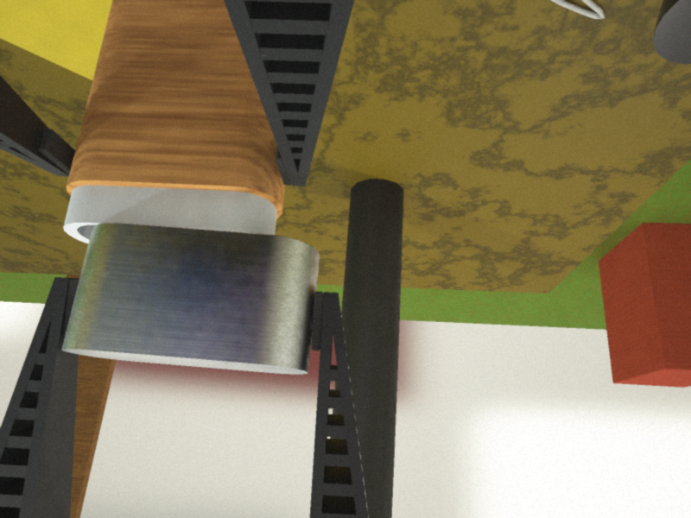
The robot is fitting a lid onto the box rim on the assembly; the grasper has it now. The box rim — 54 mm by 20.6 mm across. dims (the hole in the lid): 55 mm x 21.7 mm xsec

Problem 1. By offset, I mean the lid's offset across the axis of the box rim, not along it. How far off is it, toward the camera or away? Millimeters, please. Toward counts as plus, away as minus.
+4 mm
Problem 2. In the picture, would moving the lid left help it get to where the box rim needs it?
Yes
